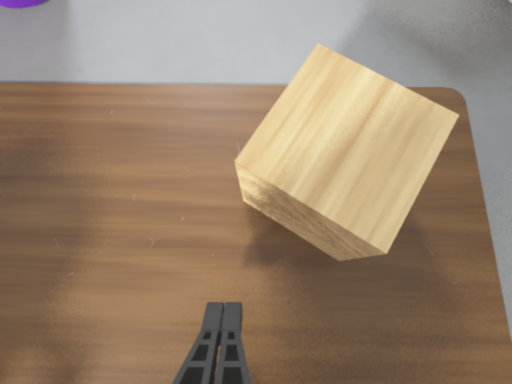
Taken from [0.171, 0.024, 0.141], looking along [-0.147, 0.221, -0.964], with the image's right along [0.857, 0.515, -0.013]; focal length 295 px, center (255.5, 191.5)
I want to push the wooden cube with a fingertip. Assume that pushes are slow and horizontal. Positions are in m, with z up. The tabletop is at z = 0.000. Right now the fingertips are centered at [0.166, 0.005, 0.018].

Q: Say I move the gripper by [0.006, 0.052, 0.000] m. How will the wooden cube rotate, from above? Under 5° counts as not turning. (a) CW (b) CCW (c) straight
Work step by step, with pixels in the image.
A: The push goes from [224, 308] to [302, 203].
In the image, it goes mostly up.
The center of mass is at [329, 166]. Projected to the push's height, it's at [325, 172].
The push's line passes through the center of mass.
Pushing up, through the center of mass, slides it with almost no turn.
Answer: c
